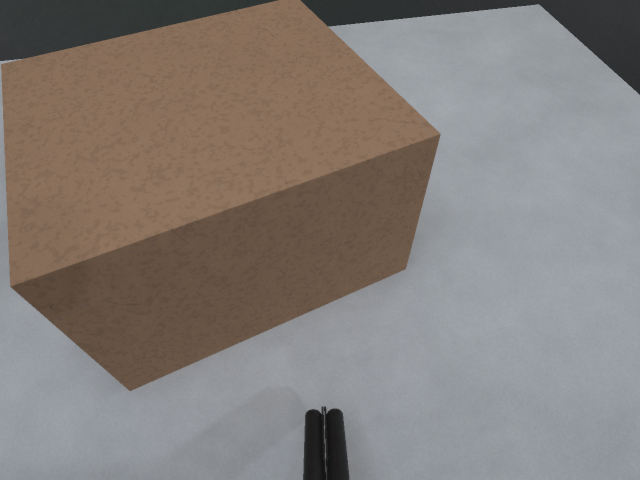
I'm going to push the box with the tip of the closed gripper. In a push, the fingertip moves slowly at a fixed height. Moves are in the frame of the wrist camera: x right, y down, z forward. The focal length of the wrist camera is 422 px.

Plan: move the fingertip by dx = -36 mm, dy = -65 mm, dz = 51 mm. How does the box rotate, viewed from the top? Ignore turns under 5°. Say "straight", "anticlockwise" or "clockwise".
straight
